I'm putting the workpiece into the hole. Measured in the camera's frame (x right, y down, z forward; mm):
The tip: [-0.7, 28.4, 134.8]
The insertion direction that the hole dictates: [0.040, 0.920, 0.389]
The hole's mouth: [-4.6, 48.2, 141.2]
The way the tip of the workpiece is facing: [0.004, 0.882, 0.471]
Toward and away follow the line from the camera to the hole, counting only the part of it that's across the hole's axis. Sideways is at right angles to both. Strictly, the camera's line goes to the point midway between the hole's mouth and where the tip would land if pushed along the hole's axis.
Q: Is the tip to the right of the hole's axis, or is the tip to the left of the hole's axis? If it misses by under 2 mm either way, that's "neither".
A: right
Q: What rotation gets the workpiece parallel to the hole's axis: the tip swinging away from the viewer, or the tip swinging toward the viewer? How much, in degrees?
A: 5 degrees toward
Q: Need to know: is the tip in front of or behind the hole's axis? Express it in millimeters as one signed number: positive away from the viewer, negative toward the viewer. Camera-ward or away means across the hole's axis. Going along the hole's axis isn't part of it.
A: +1.5
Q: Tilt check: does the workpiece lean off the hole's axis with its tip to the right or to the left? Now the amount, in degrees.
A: 2 degrees left
